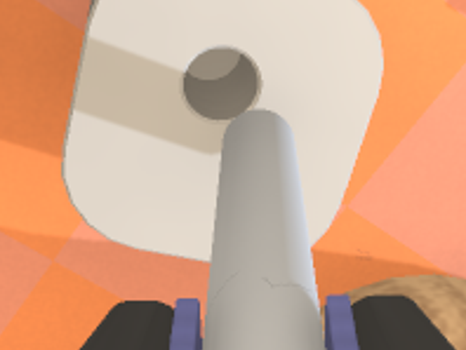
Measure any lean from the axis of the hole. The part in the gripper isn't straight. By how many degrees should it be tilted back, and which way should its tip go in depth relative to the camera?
5°, tip toward the camera
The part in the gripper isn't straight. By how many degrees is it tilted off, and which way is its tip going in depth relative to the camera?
5°, tip away from the camera
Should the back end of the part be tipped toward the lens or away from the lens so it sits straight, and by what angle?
Away from the lens, 5°
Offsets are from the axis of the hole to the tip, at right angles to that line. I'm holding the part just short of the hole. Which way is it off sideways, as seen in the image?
Right.
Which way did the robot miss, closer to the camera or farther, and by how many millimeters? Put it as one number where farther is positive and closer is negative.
+6.5 mm
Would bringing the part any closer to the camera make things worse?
No
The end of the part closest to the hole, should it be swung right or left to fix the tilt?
It should be swung left.
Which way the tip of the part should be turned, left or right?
It should be turned to the left.
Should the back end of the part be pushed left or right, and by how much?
Right, 6°
